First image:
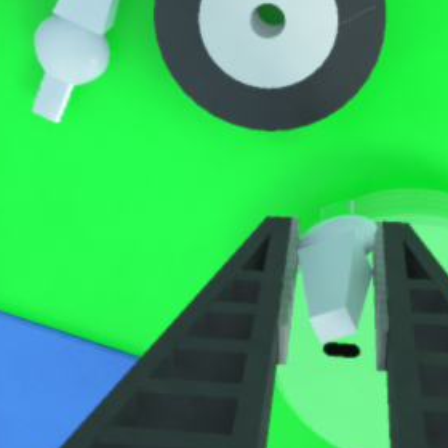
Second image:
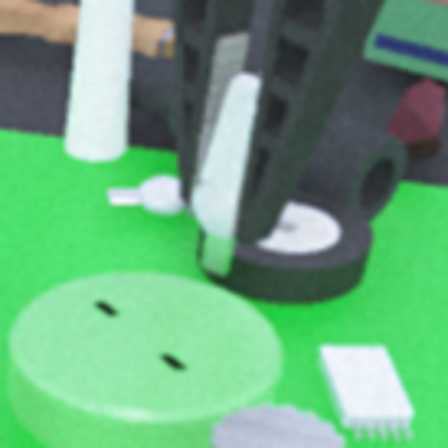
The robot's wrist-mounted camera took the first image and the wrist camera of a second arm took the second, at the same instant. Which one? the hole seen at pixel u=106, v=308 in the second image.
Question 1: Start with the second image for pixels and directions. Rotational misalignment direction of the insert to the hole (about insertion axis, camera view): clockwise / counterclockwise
counterclockwise

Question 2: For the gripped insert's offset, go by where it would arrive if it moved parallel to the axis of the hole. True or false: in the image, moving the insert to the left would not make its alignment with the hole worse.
True

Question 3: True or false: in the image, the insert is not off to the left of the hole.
True

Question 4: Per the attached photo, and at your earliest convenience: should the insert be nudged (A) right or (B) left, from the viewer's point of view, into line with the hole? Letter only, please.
B

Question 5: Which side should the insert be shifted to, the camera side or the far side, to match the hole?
The camera side, 21.1 mm.

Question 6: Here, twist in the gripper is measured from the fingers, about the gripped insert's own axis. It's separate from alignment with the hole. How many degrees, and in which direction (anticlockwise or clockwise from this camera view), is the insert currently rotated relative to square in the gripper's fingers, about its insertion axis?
23.9°, anticlockwise
